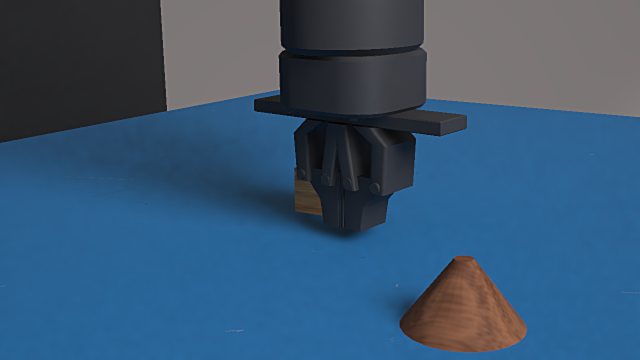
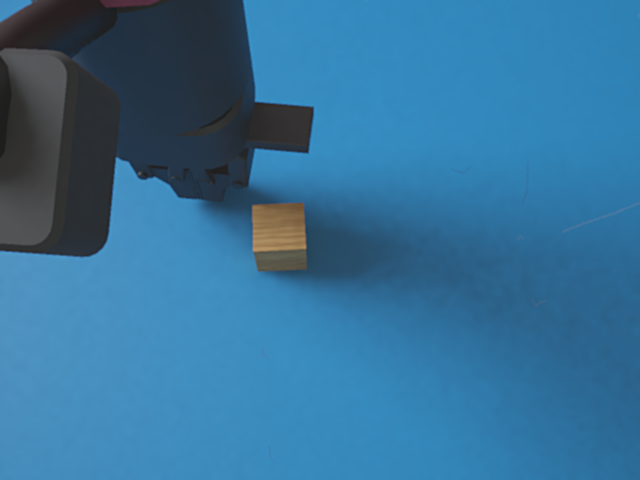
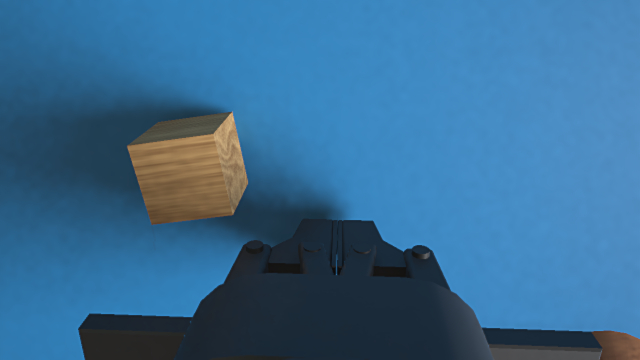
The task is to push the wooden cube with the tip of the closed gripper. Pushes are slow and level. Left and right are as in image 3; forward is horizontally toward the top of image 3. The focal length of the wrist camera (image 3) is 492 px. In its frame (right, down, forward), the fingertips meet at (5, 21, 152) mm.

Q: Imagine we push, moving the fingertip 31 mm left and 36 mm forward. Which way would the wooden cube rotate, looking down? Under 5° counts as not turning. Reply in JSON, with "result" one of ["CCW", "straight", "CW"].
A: {"result": "CCW"}

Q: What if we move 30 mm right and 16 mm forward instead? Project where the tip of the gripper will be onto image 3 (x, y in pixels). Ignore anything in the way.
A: (440, 201)
